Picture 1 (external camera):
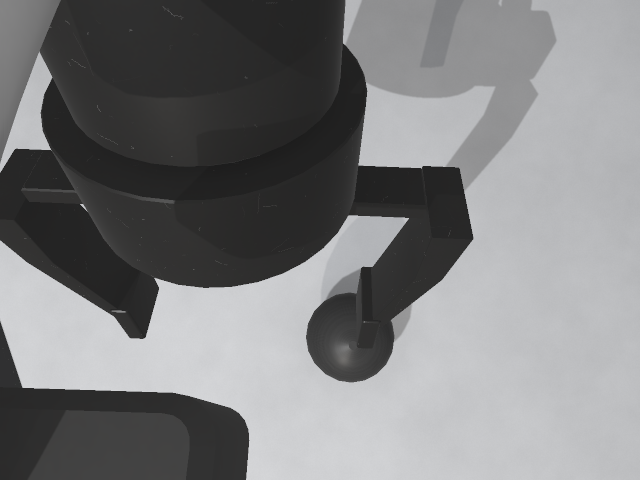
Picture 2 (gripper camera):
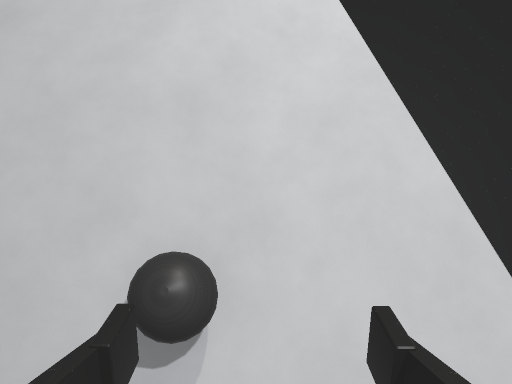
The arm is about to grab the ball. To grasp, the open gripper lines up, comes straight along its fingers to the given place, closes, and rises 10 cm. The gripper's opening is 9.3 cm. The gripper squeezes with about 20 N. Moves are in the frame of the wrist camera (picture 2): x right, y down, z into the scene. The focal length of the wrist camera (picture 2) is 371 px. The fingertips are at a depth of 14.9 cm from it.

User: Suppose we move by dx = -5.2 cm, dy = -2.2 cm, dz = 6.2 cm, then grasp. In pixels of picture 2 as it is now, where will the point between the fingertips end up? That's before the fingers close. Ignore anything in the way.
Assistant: (163, 254)

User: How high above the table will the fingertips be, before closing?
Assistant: 5.7 cm

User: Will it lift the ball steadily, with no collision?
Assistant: No.
